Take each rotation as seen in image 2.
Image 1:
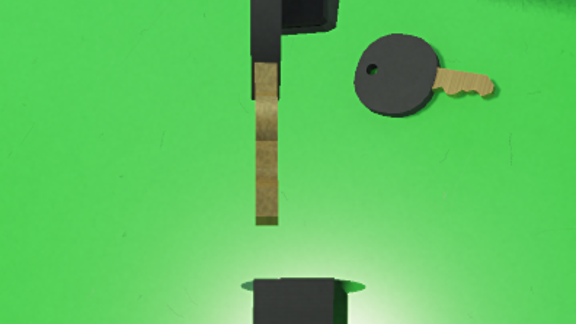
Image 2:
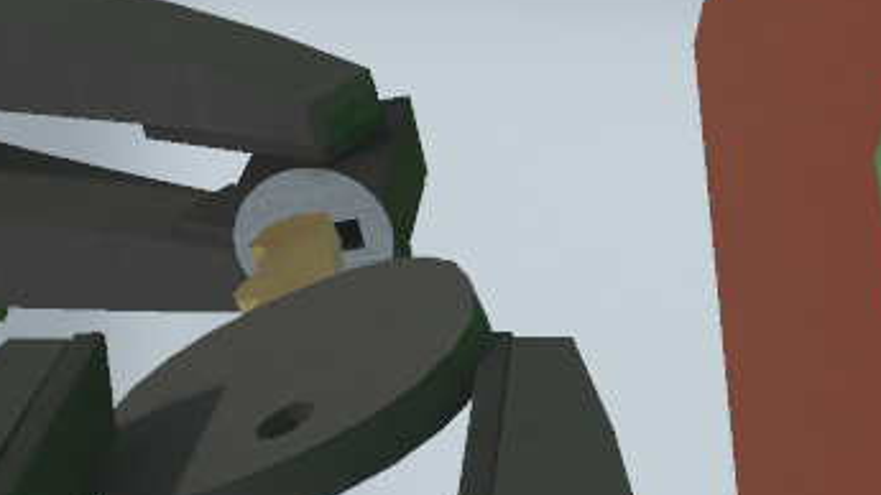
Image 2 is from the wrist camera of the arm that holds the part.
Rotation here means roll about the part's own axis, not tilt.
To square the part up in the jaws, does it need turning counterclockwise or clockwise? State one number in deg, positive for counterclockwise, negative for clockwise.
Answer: -22
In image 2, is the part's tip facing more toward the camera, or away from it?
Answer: away
